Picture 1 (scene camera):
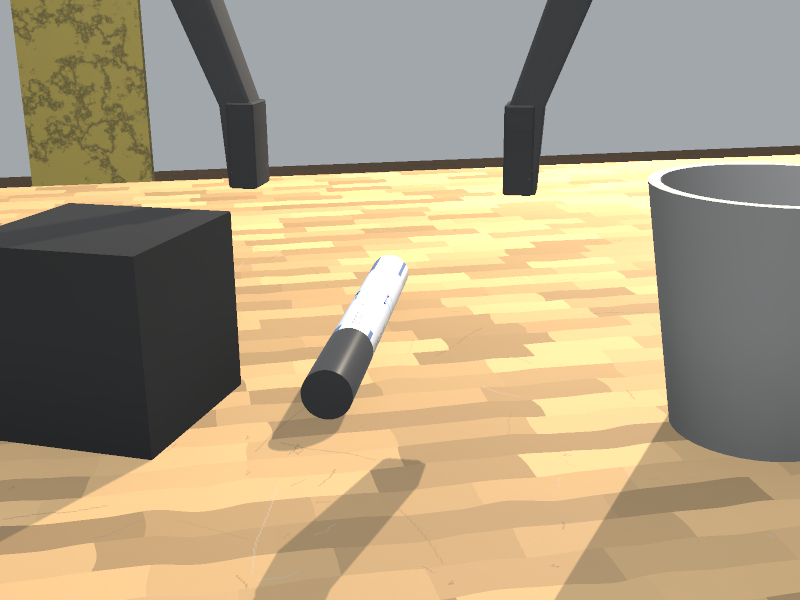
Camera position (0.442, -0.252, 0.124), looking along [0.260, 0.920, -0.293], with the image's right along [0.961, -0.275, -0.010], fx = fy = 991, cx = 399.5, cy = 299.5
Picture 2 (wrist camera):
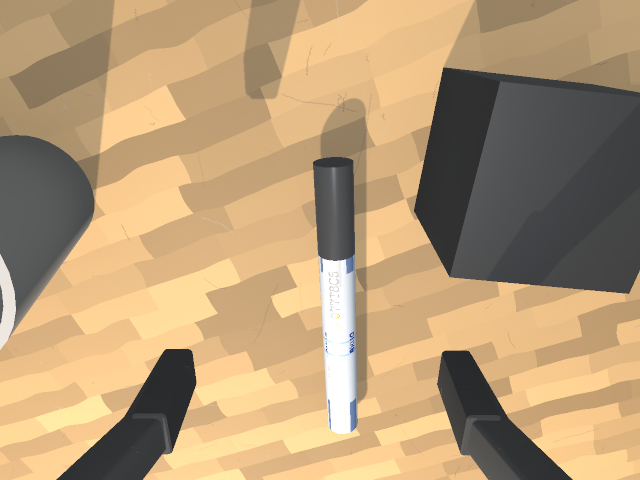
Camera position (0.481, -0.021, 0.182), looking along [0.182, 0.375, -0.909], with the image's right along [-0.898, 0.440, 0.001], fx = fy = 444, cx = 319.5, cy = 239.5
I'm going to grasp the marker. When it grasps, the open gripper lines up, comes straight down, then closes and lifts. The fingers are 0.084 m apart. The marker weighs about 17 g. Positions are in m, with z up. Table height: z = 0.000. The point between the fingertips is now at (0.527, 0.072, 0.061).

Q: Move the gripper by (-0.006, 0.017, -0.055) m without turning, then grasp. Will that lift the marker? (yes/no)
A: yes

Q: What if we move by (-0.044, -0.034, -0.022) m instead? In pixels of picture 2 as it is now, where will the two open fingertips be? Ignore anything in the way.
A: (265, 208) and (510, 209)

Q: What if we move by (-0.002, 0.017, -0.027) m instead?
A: (238, 349) and (441, 350)
